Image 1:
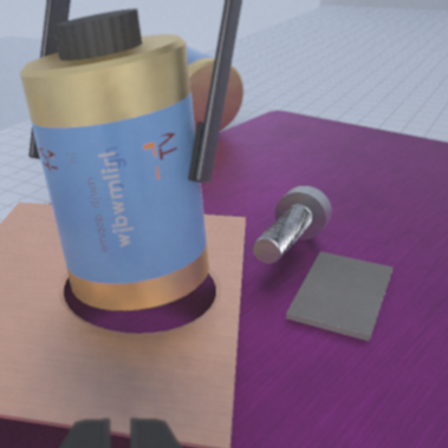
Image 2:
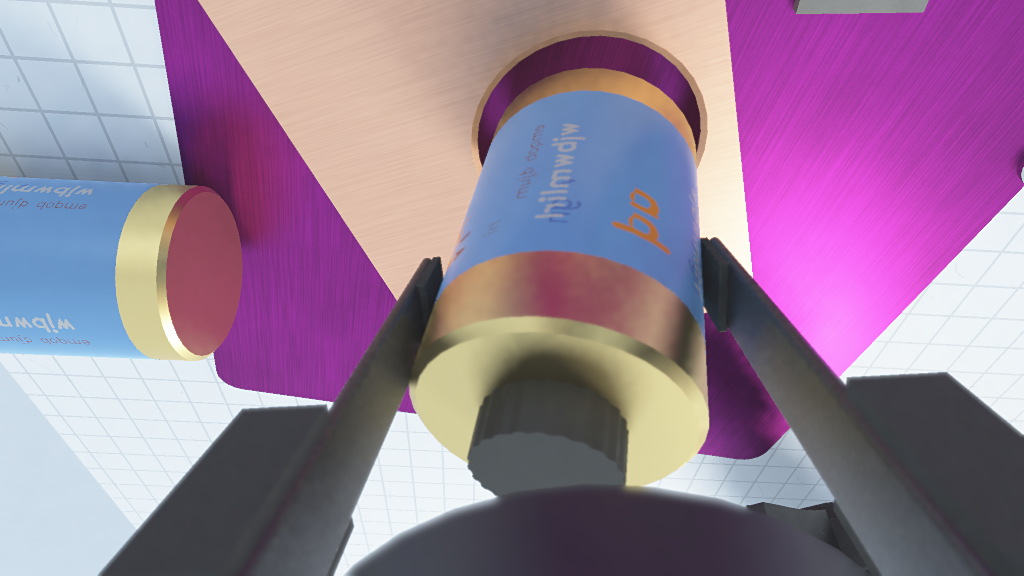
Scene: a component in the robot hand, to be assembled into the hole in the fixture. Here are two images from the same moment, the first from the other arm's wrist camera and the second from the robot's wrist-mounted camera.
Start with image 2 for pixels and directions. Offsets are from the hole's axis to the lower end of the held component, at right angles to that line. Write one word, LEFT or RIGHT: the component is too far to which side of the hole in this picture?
RIGHT
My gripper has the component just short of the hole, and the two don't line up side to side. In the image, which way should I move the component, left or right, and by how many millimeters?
Left, 0.8 mm
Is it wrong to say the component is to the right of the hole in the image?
No
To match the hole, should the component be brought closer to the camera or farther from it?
Closer
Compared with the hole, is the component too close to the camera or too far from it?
Too far
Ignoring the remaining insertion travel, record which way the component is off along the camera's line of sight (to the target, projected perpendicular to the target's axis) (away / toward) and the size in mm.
Away, 1.4 mm
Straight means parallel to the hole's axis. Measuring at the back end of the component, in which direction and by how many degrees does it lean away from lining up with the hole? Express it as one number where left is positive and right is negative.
+8.9°
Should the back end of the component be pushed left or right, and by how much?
Right, 8.9°
